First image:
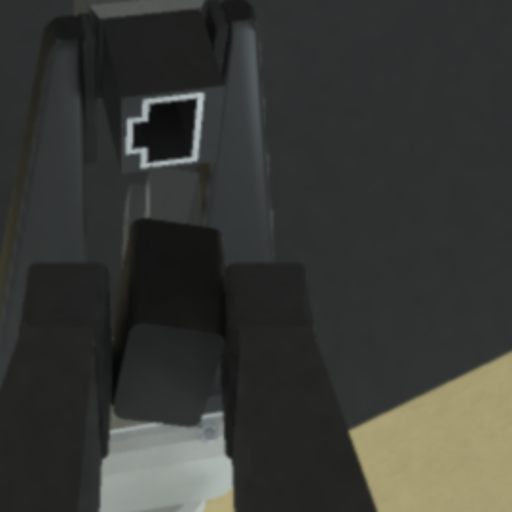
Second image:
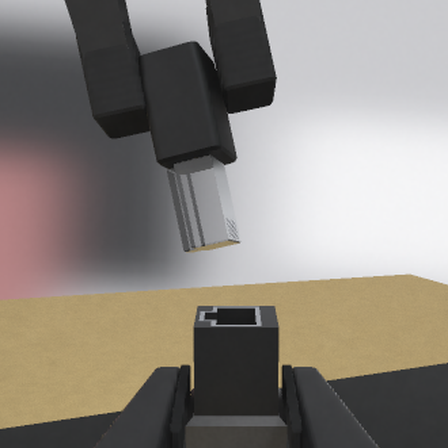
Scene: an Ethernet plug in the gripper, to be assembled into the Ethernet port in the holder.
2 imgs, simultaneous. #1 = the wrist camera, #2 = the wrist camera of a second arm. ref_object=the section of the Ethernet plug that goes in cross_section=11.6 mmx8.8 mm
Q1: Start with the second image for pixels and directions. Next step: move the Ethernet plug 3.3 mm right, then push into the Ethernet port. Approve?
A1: Not yet. Swing the Ethernet plug's rear end 12 degrees right and 14 degrees closer to the camera, pivoting on its tip. Roll it 9 degrees counterclockwise, as seen from its rear end. Then make that move, and guide it straight in.
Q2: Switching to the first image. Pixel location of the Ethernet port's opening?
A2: (171,131)
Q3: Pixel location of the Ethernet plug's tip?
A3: (166,203)
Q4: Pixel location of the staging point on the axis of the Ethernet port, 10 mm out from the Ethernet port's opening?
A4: (186,183)
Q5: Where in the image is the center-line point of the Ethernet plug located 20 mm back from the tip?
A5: (166,299)
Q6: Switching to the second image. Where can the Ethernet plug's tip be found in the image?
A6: (217,245)
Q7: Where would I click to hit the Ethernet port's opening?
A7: (236,316)
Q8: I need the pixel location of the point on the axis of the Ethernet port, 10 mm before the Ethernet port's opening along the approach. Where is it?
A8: (236,261)
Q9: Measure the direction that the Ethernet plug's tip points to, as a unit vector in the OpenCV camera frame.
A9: [0.21, 0.98, -0.03]
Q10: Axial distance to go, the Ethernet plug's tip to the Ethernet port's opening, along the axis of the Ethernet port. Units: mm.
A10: 12.8 mm
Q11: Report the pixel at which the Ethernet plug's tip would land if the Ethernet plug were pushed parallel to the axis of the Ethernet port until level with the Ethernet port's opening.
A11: (217,316)
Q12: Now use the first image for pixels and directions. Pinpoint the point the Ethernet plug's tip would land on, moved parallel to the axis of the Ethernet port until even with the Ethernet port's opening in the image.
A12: (148,134)
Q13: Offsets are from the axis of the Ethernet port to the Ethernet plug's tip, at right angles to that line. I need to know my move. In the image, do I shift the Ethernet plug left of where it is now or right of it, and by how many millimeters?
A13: Right of it, 3.3 mm
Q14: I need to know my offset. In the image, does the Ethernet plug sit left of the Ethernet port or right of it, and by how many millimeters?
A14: Left of it, 3.3 mm
